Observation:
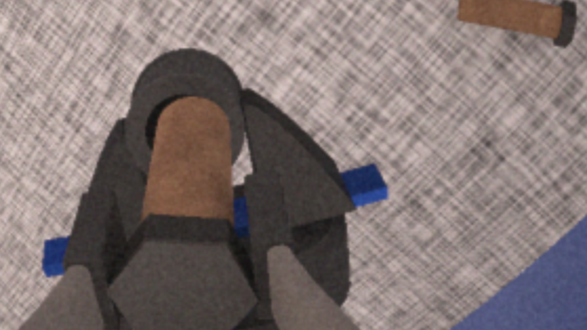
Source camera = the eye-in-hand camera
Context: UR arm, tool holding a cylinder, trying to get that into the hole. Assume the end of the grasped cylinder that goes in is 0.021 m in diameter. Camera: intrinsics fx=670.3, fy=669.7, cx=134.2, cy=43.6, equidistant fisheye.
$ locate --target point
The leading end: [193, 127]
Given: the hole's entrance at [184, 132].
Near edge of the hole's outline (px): [188, 94]
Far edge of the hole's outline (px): [181, 169]
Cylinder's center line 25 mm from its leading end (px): [191, 169]
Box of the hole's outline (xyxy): [145, 94, 224, 169]
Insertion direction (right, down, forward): [0.11, -0.17, 0.98]
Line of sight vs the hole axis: 17.5 degrees
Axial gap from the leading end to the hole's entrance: 3.6 mm
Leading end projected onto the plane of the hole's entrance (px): [193, 123]
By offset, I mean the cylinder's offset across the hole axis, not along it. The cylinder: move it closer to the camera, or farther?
Farther
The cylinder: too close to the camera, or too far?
Too close
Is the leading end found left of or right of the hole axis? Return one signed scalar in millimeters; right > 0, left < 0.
2.5
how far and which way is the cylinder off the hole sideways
2.5 mm right
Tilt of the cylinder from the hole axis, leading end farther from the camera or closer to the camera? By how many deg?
8.4 degrees closer
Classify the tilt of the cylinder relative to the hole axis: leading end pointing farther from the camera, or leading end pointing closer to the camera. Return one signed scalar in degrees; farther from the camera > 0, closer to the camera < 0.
-8.4
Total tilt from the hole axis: 8.4 degrees
